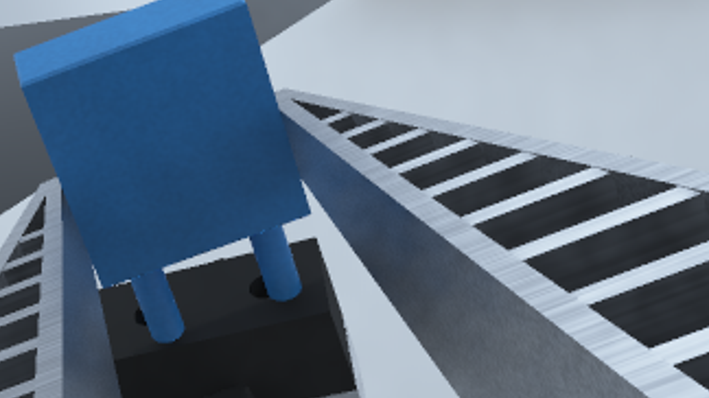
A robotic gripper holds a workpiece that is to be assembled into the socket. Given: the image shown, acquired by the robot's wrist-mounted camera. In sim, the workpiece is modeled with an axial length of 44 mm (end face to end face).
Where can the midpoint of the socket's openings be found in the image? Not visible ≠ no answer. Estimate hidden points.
[207, 299]
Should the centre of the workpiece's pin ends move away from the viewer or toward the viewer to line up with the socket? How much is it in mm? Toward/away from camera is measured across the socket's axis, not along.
away, 5.2 mm
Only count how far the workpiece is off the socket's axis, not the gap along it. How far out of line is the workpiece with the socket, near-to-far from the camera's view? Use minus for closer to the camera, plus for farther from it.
-5.2 mm
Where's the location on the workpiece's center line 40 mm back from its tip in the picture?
[136, 59]
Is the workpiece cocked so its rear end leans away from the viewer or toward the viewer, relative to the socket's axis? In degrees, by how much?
away, 2°
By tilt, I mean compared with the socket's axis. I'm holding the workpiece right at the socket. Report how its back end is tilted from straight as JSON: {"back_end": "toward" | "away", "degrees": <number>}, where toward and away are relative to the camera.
{"back_end": "away", "degrees": 2}
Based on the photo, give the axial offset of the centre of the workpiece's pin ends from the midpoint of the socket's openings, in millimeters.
0.9 mm
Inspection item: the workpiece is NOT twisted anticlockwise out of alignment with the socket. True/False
False
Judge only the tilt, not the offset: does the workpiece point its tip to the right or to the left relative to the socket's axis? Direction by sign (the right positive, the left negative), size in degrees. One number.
-1
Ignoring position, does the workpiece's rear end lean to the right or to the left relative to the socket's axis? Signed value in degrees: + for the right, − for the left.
1
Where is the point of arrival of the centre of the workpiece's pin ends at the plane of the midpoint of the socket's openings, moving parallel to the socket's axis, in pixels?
[229, 318]
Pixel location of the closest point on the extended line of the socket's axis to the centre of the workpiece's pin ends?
[205, 294]
